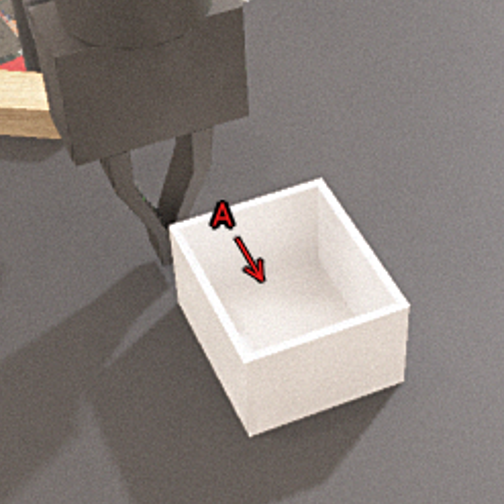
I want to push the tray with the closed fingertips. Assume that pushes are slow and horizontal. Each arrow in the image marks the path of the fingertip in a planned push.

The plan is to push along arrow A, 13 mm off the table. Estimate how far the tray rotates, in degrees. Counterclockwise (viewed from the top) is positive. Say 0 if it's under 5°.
0
